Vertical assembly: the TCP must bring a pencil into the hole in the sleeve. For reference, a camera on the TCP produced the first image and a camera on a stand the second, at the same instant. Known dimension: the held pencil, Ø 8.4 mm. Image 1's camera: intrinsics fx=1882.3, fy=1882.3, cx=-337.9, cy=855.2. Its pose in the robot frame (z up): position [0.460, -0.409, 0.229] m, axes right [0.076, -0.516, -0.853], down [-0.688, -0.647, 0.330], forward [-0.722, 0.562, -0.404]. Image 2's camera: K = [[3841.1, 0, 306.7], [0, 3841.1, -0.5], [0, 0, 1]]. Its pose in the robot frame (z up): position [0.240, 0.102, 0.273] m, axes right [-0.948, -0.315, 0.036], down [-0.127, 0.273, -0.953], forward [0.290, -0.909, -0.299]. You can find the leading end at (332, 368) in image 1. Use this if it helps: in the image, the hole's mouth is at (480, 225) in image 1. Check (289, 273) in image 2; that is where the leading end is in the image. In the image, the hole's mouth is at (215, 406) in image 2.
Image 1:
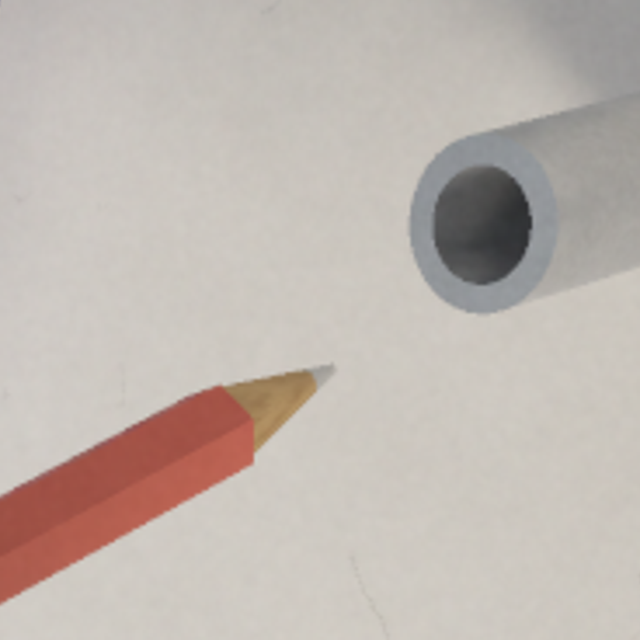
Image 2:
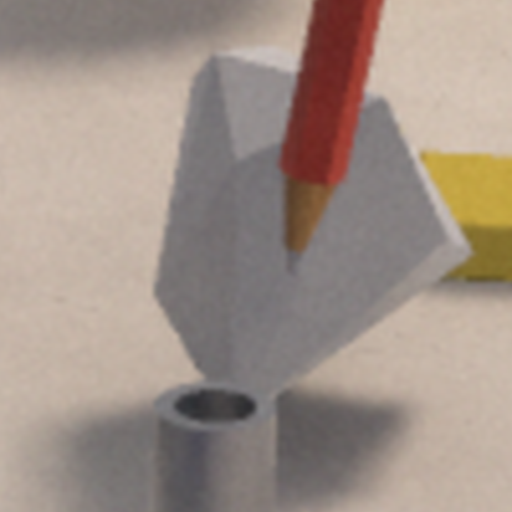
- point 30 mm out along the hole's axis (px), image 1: (234, 296)
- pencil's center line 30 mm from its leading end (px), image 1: (73, 509)
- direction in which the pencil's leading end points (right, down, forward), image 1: [0.82, -0.47, 0.32]
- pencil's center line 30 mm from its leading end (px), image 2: (338, 46)
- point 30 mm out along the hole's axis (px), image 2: (222, 180)
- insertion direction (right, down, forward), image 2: [-0.04, 0.95, 0.30]
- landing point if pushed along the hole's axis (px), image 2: (284, 406)
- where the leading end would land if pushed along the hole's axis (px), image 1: (472, 324)
